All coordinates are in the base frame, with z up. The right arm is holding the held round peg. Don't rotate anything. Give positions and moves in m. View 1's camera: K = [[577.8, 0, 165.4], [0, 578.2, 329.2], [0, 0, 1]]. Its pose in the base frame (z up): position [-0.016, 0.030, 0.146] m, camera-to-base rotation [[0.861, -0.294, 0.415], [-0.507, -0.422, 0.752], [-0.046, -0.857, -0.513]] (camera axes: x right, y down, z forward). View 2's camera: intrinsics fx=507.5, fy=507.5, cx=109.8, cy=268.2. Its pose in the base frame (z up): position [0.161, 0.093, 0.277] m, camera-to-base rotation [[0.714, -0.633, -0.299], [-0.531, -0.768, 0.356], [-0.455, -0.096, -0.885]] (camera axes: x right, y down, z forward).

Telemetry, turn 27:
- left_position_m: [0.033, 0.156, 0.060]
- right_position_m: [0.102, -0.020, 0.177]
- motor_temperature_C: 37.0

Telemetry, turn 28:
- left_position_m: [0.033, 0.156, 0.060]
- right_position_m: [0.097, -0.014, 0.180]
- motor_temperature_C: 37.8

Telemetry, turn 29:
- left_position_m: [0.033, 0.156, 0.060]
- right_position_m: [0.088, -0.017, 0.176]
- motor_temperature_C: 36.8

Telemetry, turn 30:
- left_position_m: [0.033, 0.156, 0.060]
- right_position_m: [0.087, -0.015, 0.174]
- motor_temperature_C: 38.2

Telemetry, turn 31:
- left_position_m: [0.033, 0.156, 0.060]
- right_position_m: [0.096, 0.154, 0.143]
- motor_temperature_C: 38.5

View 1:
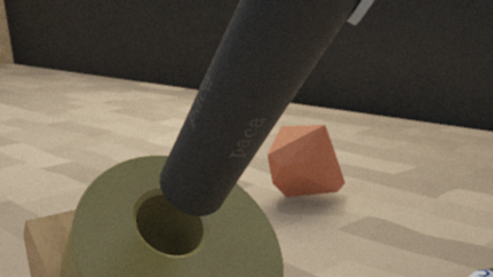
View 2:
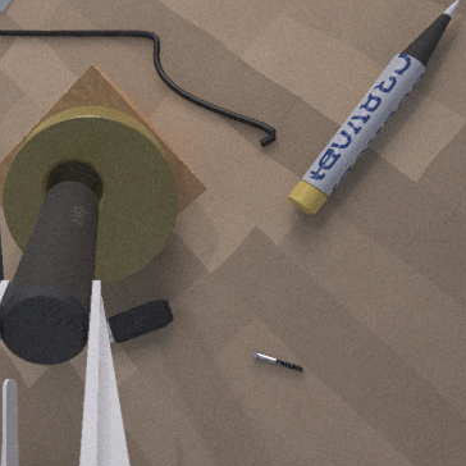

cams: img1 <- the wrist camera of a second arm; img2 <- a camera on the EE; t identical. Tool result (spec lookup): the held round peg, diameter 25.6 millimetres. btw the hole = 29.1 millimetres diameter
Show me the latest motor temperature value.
38.5 C

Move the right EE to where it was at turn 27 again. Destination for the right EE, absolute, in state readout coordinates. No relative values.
[0.102, -0.020, 0.177]
